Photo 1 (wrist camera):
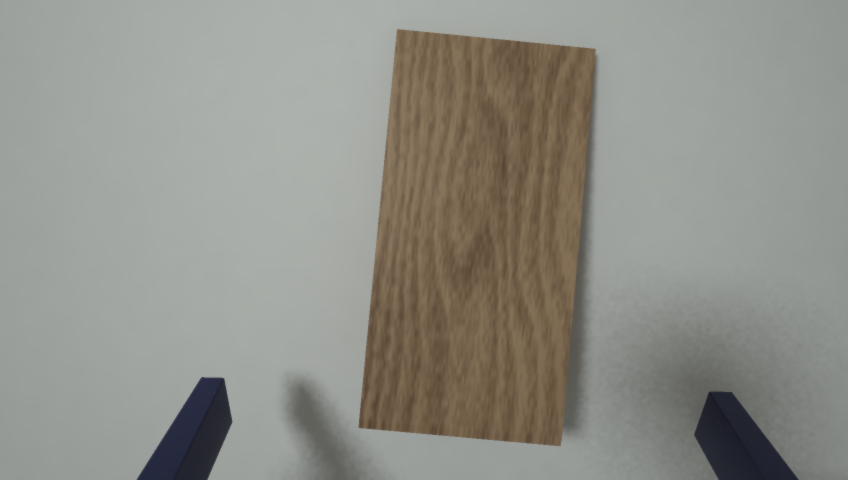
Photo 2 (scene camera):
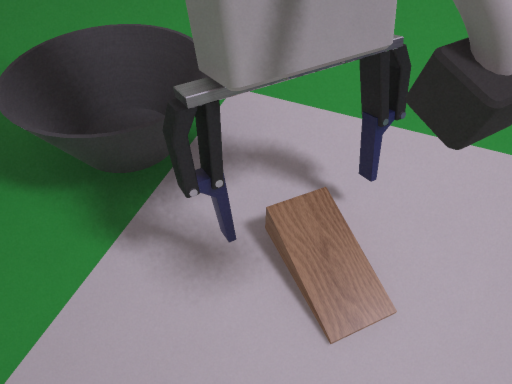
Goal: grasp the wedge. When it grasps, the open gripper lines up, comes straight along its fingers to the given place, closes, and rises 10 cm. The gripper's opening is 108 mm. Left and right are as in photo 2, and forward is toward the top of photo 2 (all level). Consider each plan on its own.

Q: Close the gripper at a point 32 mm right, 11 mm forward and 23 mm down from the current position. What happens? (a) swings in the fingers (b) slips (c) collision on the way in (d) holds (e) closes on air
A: c

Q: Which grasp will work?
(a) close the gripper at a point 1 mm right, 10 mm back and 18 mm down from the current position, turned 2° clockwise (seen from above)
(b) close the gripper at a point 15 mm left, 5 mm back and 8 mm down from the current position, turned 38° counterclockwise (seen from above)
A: (a)

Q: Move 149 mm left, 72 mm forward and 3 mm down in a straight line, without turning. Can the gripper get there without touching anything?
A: No.

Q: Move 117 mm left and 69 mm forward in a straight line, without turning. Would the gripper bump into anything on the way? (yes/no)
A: yes

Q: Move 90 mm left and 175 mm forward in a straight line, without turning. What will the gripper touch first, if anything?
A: The bowl

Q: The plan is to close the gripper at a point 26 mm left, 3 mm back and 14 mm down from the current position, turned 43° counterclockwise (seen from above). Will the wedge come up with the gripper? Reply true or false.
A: false

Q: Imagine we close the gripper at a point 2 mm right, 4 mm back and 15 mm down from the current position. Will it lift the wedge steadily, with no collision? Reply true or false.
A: true

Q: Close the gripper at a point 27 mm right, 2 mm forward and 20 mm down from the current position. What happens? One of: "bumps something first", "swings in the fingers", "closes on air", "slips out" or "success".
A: success
